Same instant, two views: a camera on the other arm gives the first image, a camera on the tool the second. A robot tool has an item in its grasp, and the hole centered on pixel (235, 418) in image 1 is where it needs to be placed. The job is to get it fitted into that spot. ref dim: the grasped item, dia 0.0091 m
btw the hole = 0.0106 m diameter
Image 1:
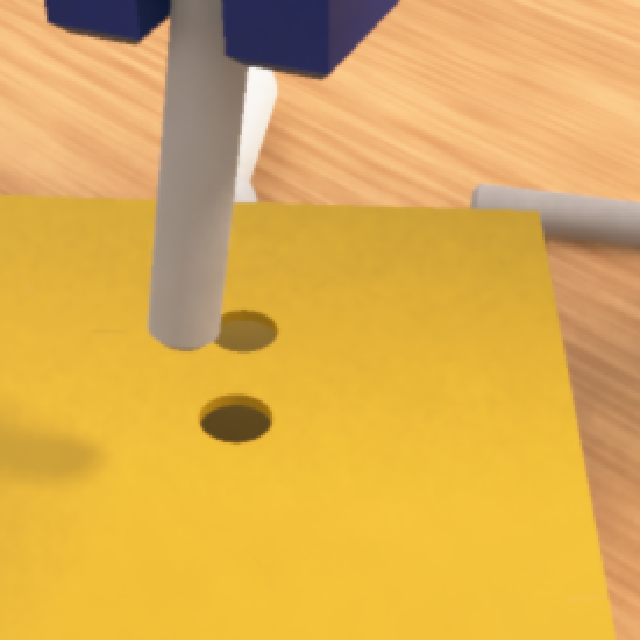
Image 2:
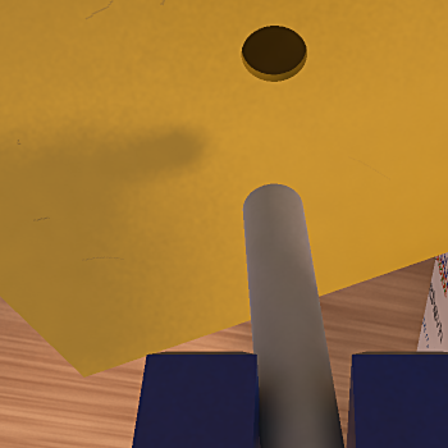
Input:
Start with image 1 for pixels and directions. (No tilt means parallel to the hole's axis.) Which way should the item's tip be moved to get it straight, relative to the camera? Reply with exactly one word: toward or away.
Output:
away

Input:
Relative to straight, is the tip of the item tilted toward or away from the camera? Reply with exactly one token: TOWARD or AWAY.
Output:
TOWARD

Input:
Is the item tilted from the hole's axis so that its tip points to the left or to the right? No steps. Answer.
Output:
left

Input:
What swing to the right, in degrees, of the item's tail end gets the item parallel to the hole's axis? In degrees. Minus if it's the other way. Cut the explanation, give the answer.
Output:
-5.9

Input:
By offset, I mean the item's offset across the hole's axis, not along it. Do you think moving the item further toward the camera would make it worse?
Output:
Yes

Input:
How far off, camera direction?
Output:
10.1 mm too close to the camera.
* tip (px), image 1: (182, 337)
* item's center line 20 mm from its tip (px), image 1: (195, 192)
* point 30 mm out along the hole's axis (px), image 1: (236, 240)
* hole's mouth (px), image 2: (274, 54)
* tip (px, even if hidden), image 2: (272, 204)
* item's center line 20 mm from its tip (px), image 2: (282, 288)
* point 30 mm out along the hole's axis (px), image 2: (280, 174)
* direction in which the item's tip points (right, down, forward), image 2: [-0.10, -0.55, 0.83]
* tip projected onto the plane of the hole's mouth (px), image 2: (268, 115)
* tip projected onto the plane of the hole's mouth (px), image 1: (186, 467)

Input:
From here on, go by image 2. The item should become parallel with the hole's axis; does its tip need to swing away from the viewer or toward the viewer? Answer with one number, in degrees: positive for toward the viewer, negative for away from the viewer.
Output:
7.6

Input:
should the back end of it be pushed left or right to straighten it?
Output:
left
